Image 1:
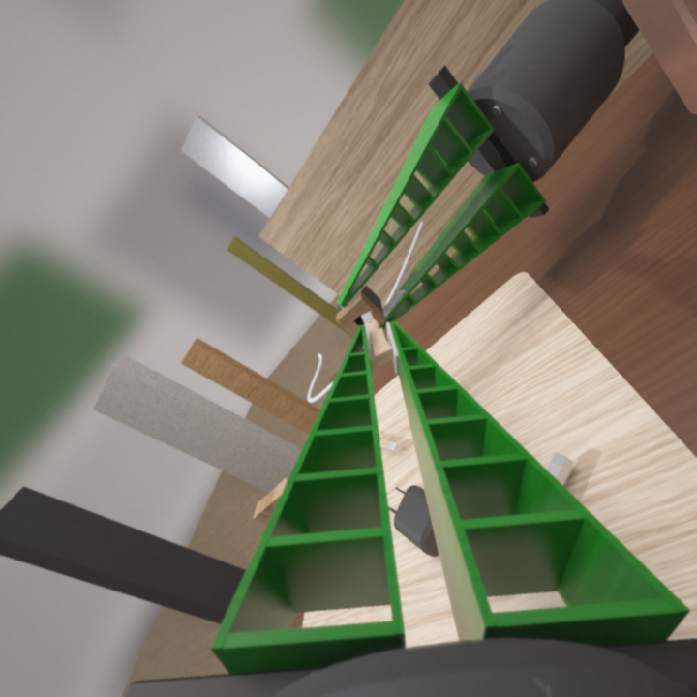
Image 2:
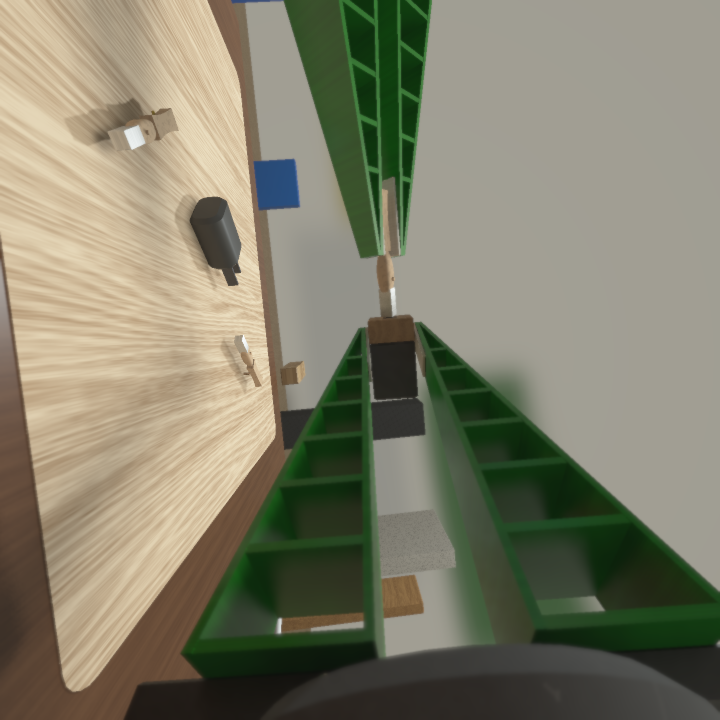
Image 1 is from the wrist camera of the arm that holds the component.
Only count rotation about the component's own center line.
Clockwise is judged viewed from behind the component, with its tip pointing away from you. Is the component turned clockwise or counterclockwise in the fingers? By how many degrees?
18° counterclockwise
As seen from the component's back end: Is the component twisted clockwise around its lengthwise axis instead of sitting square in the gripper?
no
